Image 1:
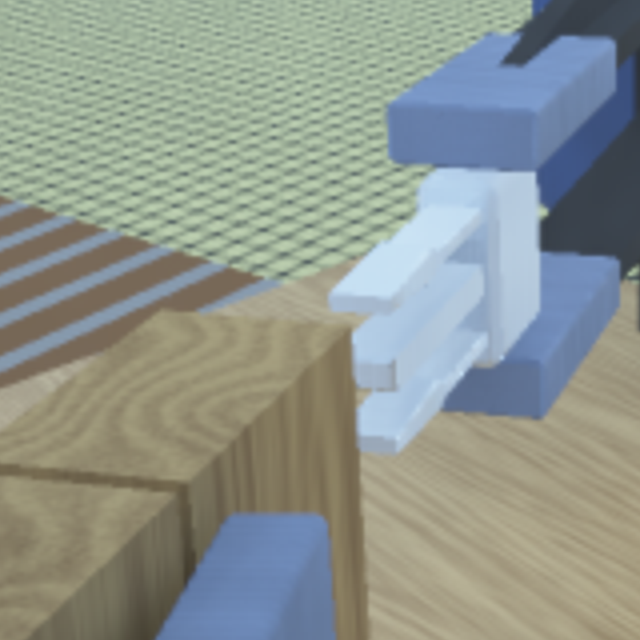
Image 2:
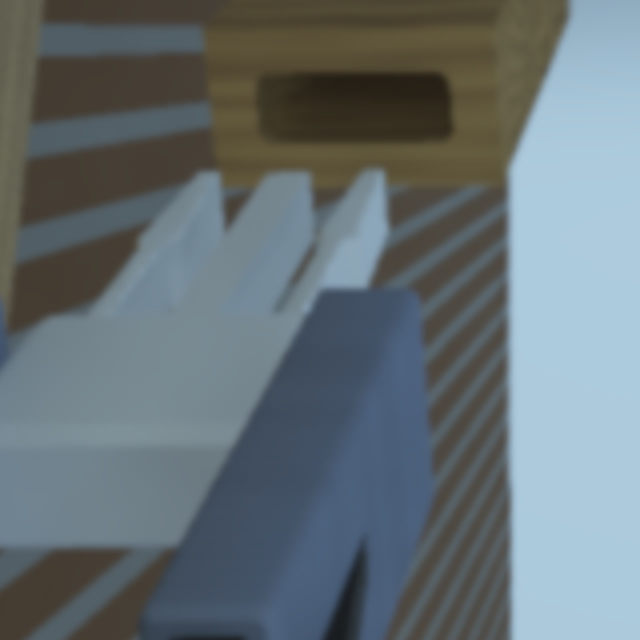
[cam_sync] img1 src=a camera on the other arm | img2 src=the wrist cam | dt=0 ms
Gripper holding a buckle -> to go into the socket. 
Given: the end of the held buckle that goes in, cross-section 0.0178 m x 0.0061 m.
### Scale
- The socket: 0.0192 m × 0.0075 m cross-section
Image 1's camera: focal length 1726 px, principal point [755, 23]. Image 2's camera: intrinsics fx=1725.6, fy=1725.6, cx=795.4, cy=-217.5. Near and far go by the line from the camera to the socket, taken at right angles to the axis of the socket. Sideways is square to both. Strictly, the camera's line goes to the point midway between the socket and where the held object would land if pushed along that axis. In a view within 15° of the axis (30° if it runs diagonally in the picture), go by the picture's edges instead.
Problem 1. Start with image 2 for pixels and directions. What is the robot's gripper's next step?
It's lined up and straight, so slide it straight in.
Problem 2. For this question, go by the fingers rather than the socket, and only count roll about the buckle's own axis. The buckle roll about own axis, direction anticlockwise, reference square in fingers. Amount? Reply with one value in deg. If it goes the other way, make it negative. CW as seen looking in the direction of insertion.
0
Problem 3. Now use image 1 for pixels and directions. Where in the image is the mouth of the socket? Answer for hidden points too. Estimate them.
[267, 476]
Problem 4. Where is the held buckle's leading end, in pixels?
[363, 374]
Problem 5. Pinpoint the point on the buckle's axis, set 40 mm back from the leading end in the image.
[502, 229]
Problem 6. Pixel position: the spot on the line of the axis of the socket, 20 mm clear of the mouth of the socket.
[364, 374]
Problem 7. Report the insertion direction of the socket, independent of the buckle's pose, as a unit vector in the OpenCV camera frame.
[-0.19, 0.23, -0.96]
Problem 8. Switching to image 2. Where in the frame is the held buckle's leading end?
[293, 202]
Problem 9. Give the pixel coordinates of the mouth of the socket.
[354, 108]
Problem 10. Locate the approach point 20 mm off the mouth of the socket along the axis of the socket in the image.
[293, 203]
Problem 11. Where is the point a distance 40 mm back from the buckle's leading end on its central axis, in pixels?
[106, 493]
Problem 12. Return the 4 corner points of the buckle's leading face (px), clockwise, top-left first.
[198, 171], [382, 169], [388, 234], [205, 236]
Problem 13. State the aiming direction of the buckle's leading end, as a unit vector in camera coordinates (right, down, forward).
[0.02, -0.23, 0.97]
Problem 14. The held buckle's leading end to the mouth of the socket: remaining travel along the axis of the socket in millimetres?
20 mm
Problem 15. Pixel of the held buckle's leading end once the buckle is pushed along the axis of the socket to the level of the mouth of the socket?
[354, 108]
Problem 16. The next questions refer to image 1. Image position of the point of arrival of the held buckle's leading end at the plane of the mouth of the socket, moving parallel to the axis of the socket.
[267, 476]
